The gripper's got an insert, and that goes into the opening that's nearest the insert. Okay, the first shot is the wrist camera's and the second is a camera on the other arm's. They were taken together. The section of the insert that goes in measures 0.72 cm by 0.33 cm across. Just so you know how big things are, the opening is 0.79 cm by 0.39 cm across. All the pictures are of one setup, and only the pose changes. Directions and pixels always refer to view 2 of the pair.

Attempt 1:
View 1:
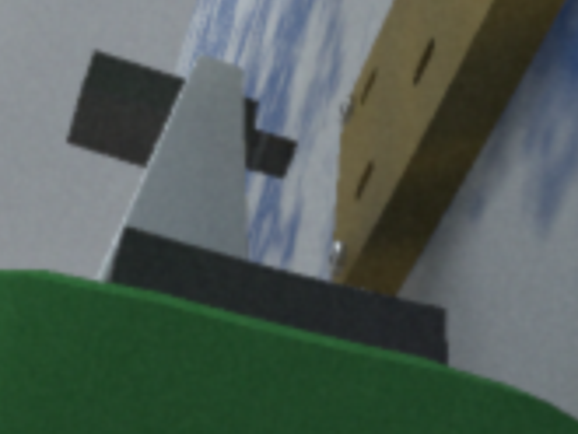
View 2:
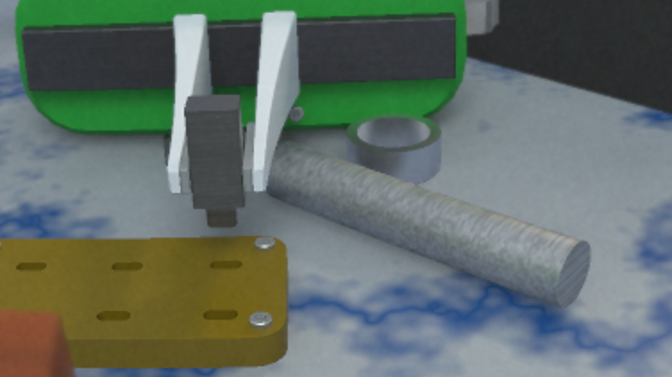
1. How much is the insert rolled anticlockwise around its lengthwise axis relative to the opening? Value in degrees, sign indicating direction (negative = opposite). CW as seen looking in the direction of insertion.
0
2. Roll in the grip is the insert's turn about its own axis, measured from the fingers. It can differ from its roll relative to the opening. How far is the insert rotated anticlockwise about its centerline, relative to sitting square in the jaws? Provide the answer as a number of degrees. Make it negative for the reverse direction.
0
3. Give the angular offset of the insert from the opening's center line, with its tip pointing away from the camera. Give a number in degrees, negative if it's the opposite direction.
0
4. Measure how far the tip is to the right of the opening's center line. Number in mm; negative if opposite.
0
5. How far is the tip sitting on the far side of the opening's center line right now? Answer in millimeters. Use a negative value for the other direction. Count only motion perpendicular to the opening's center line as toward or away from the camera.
0
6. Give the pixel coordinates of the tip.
[222, 224]
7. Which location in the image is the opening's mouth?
[226, 264]

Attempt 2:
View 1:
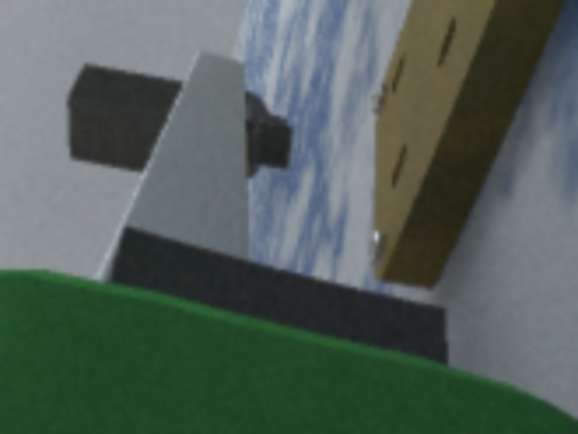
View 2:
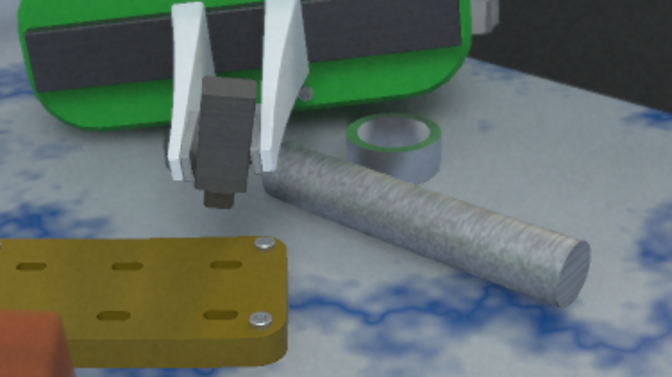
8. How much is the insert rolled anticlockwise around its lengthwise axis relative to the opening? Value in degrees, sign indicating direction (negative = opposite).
4
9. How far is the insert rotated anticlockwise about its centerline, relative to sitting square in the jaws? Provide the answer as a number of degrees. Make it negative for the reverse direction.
3
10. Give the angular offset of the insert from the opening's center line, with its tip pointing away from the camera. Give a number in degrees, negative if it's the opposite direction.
6
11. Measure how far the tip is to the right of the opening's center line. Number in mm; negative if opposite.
-1
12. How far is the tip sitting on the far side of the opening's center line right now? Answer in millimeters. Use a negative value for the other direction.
1
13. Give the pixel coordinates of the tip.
[218, 205]
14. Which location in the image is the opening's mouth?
[226, 264]

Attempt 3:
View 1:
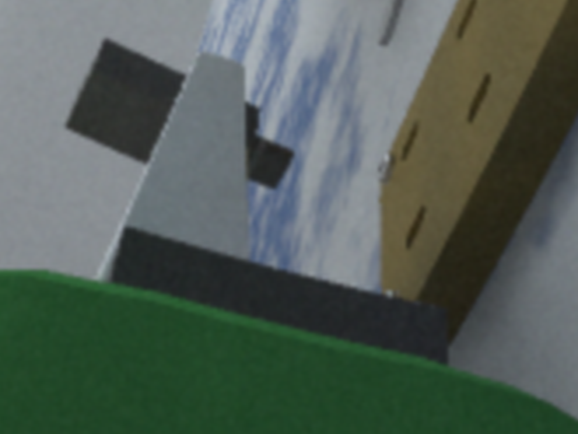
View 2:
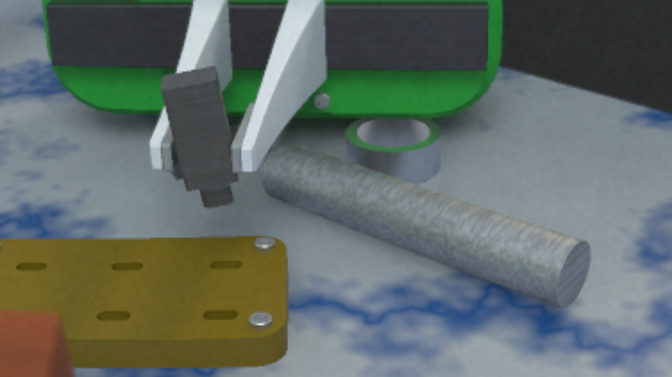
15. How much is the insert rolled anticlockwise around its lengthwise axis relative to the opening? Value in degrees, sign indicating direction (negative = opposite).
4
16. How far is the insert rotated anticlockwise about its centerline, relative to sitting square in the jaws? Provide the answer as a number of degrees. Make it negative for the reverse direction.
11
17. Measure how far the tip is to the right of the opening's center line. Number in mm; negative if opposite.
0
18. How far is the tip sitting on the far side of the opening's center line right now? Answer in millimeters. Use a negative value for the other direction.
-5
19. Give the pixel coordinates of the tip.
[218, 203]
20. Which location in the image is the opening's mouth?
[226, 264]
